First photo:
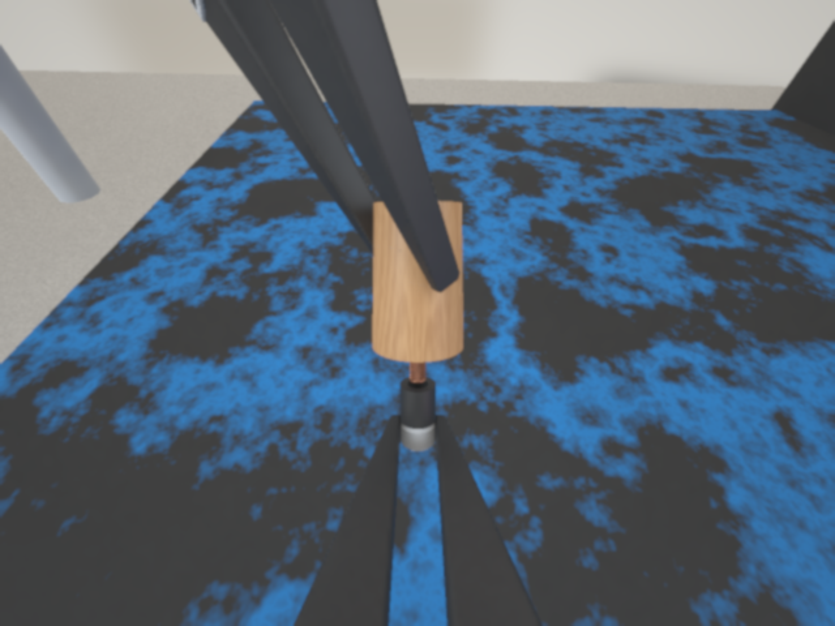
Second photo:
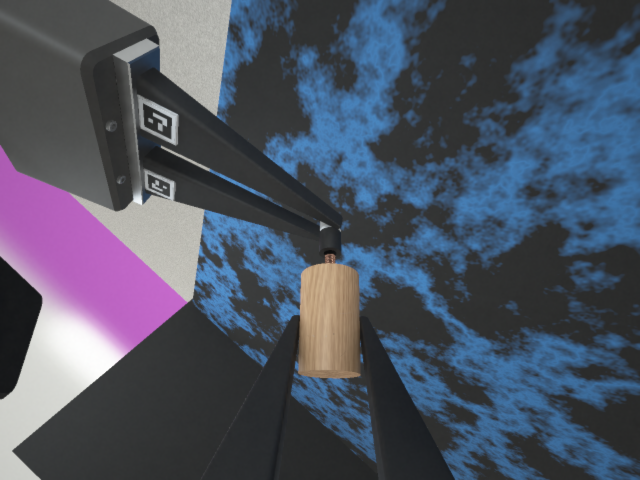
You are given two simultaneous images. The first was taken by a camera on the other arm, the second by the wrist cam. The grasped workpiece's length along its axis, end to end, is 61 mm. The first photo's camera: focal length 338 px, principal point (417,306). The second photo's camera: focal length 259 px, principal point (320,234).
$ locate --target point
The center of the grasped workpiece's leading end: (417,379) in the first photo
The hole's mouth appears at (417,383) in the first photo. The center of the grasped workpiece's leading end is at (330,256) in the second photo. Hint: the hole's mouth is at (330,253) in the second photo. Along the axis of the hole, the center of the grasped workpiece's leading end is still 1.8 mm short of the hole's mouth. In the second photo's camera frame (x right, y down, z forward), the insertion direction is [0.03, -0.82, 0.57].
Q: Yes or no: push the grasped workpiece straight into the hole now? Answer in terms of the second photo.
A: Yes. It's lined up and straight, so guide it straight in.
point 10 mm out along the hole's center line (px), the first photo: (417,357)
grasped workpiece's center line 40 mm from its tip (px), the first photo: (417,268)
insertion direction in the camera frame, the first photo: [0.00, 0.97, 0.24]
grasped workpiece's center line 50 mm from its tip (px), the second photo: (329,348)
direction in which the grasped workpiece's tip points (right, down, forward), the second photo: [0.03, -0.82, 0.57]
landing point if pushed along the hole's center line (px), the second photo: (330,253)
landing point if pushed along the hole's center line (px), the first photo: (417,383)
